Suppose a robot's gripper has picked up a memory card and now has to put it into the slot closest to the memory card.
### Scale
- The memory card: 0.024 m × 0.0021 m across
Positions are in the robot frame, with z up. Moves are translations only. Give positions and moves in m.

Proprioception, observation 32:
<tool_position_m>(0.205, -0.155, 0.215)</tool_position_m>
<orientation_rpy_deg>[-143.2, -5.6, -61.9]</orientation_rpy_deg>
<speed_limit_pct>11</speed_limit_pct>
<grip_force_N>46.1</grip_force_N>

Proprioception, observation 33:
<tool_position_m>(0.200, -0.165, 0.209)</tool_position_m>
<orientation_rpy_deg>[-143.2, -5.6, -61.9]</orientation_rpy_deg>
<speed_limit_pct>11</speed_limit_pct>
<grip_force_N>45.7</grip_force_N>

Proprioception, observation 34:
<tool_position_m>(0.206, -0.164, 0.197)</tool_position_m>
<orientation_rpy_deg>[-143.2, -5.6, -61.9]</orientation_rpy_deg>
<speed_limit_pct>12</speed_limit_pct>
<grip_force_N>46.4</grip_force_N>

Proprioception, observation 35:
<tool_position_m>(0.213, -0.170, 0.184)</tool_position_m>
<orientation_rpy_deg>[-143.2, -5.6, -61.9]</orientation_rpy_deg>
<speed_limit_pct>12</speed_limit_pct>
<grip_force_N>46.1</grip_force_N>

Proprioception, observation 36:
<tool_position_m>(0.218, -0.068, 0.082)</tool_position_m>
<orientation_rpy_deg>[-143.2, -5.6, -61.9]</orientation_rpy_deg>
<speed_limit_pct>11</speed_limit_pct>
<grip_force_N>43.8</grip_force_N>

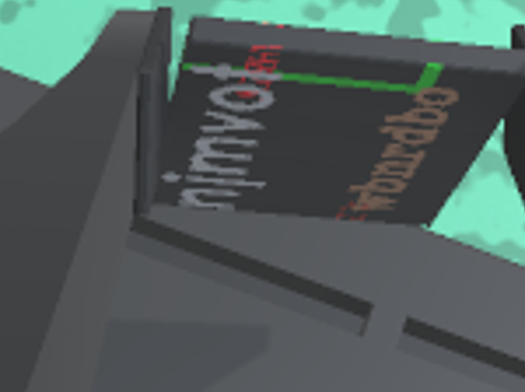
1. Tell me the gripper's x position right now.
0.218
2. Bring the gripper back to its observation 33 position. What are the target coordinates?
(0.200, -0.165, 0.209)
